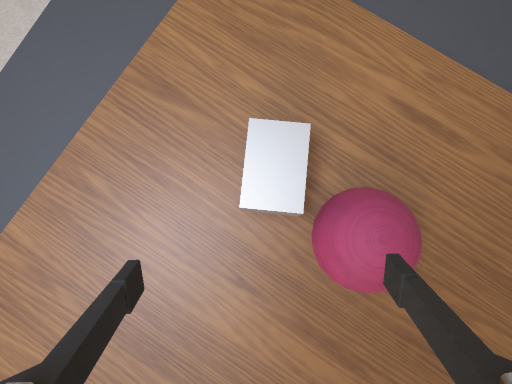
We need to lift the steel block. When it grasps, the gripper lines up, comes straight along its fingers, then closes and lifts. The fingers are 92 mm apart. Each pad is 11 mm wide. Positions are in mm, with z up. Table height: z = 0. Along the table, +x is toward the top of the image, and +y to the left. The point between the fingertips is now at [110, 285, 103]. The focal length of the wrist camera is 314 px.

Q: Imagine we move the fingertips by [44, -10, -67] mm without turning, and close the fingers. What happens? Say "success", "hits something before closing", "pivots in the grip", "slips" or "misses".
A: misses

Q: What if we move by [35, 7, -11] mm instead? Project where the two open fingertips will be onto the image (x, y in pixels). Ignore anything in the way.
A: [141, 189] and [354, 183]

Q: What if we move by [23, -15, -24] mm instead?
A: [196, 217] and [395, 211]

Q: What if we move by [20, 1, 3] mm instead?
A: [139, 222] and [380, 216]

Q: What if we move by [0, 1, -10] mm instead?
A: [150, 271] and [373, 266]

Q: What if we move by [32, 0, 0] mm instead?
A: [146, 192] and [379, 185]

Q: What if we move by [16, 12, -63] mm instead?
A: [164, 233] and [321, 228]

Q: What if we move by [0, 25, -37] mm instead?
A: [121, 264] and [304, 260]
